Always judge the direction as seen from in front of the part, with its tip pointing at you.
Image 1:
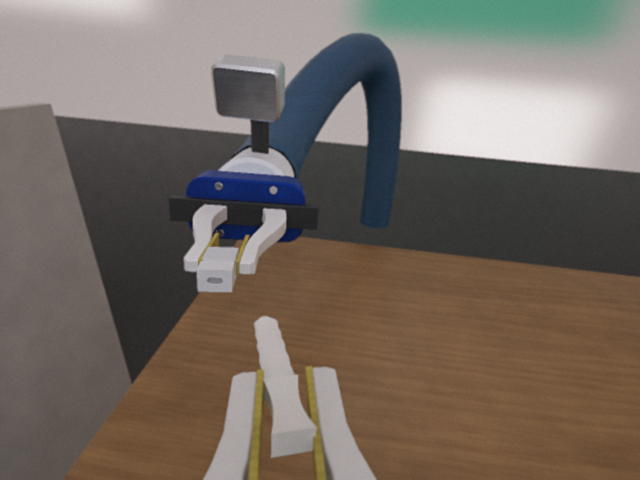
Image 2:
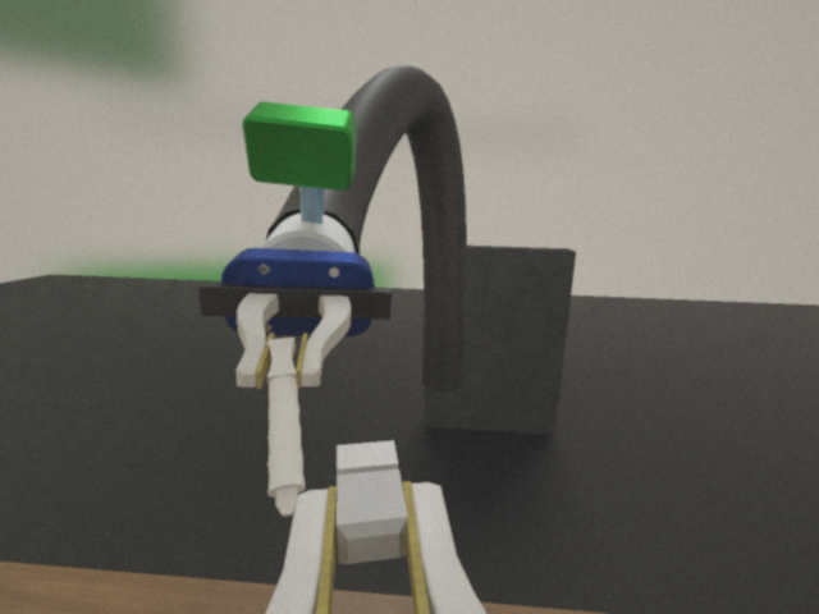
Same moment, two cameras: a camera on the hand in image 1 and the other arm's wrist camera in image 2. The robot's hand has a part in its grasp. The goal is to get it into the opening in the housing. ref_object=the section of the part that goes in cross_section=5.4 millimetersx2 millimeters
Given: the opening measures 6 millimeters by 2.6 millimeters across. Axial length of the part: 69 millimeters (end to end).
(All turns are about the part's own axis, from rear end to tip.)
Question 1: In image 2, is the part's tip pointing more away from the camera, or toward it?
Toward
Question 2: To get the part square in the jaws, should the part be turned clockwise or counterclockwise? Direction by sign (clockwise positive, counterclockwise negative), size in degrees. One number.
2
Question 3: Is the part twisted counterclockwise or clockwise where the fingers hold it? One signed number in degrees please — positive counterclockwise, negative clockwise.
2
